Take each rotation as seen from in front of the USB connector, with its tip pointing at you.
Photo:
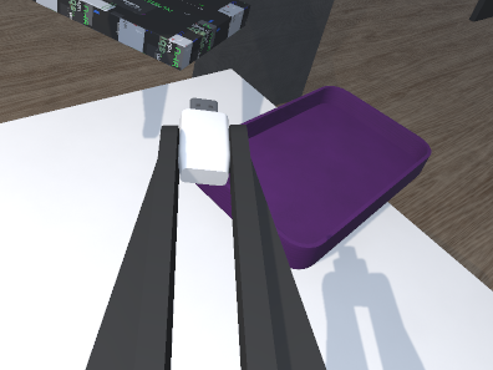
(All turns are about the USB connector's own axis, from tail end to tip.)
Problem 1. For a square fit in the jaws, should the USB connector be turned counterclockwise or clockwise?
Clockwise

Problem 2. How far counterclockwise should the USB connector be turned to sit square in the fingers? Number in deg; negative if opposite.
-10.0
